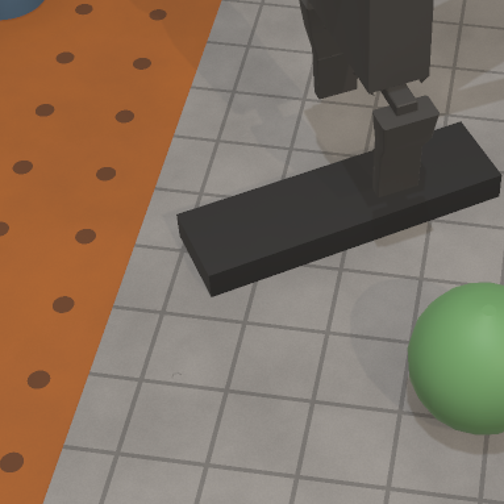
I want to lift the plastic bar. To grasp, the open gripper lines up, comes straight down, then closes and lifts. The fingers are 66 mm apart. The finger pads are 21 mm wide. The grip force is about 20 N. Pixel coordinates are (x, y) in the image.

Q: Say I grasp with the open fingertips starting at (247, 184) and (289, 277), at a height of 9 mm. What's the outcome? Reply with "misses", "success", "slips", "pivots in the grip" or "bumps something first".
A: success
